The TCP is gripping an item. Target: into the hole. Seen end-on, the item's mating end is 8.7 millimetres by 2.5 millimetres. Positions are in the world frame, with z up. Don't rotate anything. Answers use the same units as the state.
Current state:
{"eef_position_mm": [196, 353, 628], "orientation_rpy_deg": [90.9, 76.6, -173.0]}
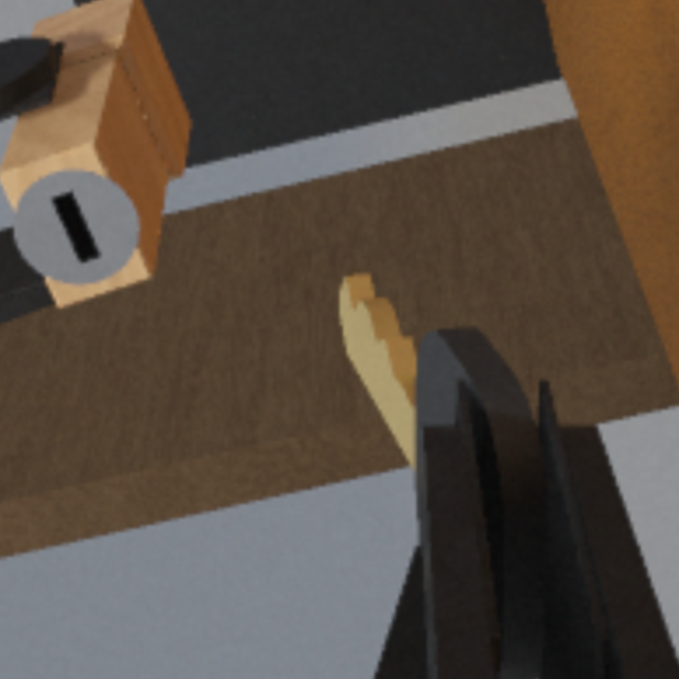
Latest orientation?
[90.9, 76.6, -173.0]

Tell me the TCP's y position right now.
353
